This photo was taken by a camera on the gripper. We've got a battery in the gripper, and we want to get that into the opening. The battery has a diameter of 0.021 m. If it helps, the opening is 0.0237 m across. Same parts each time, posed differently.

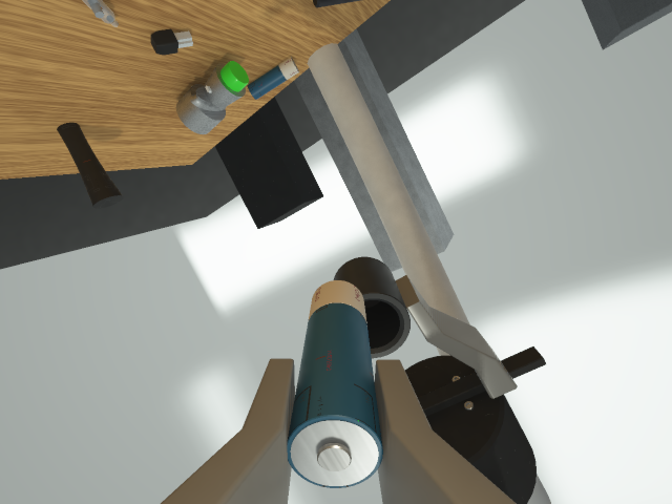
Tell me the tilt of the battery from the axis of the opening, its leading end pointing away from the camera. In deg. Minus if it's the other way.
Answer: +1
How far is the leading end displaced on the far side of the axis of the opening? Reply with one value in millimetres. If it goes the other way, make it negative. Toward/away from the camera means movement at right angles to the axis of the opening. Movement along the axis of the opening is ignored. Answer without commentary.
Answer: -14.7
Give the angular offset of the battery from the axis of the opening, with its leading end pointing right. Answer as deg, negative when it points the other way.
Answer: +2
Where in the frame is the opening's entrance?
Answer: [372, 326]
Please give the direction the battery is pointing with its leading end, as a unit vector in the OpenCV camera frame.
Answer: [0.03, -0.34, 0.94]
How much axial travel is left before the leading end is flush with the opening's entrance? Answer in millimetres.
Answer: 3.3 mm

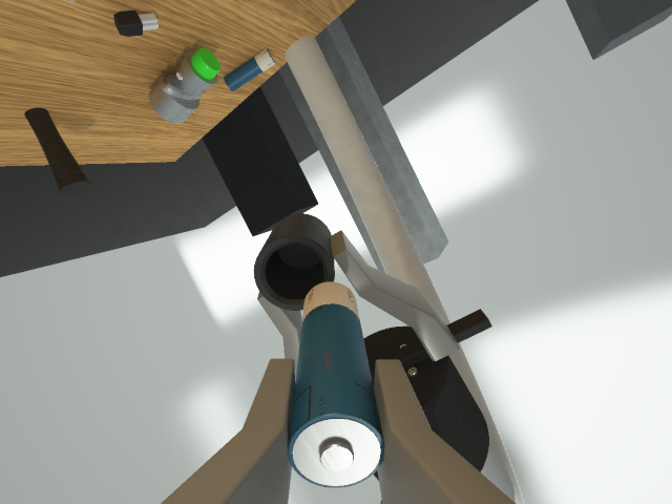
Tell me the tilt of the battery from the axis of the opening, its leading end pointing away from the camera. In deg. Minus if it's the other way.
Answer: 0
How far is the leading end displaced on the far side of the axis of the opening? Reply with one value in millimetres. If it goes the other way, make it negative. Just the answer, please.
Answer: +10.3
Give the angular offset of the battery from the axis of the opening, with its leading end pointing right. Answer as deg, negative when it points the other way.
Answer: -1
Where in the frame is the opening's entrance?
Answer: [294, 274]
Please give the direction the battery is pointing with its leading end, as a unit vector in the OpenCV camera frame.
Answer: [-0.02, -0.33, 0.94]
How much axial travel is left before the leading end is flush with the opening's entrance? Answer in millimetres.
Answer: 3.3 mm

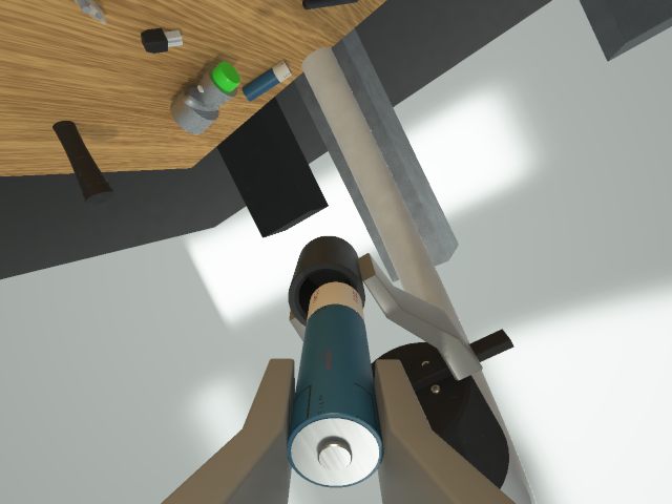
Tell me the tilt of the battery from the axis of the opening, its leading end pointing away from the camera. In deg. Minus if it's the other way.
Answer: 0
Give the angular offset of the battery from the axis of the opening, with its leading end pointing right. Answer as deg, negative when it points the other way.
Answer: 0
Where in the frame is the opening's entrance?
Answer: [326, 299]
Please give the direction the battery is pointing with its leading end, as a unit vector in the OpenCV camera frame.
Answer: [0.02, -0.33, 0.94]
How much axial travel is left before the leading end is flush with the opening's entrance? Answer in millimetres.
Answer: 6.3 mm

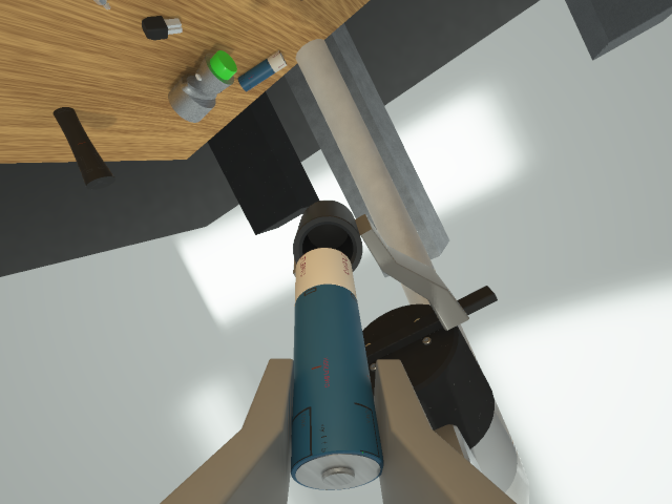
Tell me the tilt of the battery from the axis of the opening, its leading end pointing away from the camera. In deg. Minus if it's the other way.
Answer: -19
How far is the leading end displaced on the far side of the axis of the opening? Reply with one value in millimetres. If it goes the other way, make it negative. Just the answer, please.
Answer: -2.3
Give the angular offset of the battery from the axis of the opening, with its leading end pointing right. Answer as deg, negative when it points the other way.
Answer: -3
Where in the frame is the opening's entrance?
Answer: [327, 250]
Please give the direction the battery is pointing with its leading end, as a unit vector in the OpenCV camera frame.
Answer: [-0.06, -0.62, 0.78]
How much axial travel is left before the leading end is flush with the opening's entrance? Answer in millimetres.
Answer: 31.1 mm

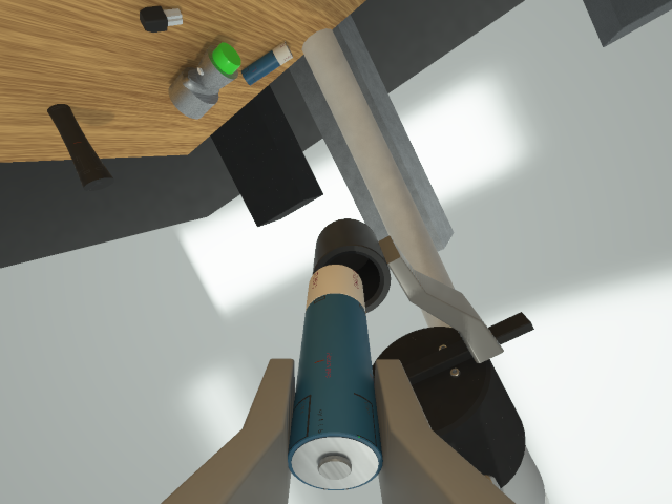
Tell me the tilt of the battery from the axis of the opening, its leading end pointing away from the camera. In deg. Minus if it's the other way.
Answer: -8
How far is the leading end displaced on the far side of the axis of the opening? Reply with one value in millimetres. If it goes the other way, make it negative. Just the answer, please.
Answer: -1.4
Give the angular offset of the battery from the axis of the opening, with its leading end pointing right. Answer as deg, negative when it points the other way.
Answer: +2
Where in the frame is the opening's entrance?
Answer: [351, 282]
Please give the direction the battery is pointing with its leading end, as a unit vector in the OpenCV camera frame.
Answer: [0.02, -0.48, 0.88]
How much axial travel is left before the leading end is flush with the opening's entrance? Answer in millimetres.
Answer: 6.8 mm

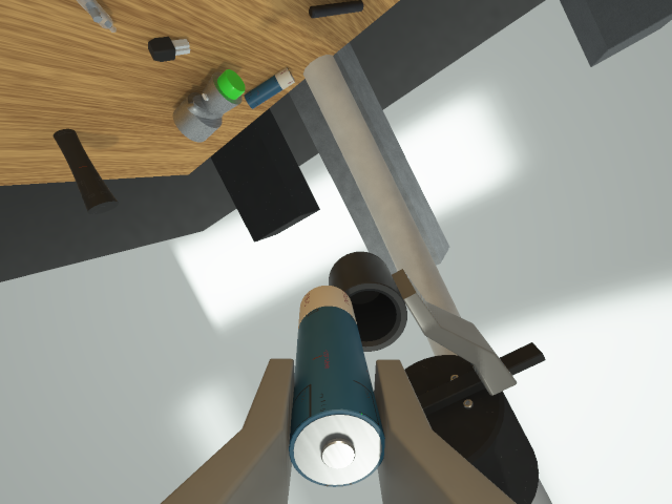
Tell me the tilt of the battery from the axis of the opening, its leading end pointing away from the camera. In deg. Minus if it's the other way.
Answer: +1
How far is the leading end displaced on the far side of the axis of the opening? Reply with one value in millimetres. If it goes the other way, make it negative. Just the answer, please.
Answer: -7.7
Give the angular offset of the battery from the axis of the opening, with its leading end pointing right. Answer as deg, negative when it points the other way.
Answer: -2
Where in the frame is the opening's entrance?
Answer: [368, 318]
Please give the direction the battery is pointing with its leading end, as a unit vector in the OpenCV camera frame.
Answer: [-0.04, -0.30, 0.95]
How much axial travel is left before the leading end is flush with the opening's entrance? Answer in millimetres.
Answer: 2.2 mm

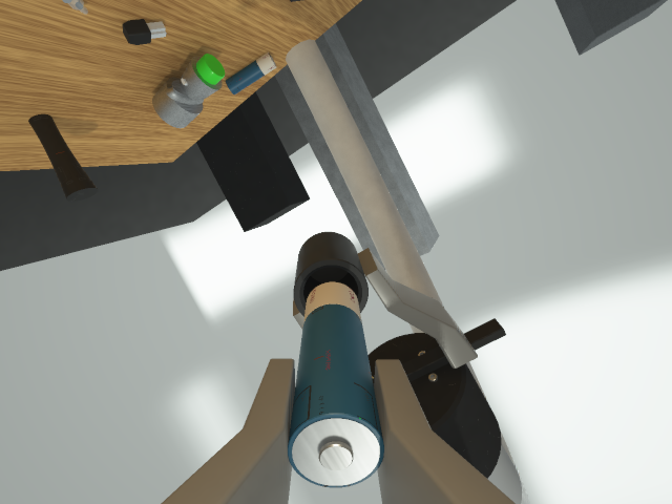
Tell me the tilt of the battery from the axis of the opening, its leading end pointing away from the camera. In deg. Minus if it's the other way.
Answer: +1
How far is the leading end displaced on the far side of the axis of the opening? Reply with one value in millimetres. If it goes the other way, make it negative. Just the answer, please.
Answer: +0.1
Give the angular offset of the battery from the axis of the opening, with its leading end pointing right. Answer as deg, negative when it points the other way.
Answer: +2
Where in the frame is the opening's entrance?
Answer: [331, 294]
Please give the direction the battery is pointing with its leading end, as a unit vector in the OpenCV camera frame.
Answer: [0.00, -0.33, 0.94]
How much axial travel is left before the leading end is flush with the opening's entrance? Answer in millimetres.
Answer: 10.5 mm
